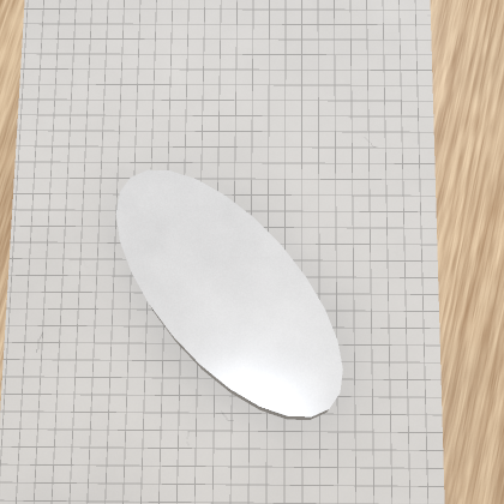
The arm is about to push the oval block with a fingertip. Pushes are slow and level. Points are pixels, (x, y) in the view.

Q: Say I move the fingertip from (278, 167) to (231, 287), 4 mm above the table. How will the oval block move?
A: It slides along with almost no turn.

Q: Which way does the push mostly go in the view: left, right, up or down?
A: down
